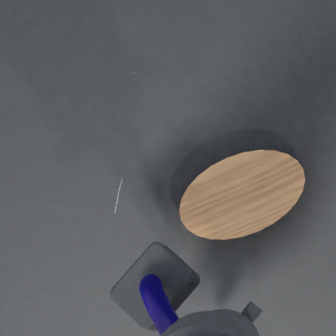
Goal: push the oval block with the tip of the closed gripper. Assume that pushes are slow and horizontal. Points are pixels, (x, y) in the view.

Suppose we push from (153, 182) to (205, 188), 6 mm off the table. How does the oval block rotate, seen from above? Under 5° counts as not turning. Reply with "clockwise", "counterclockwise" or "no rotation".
no rotation
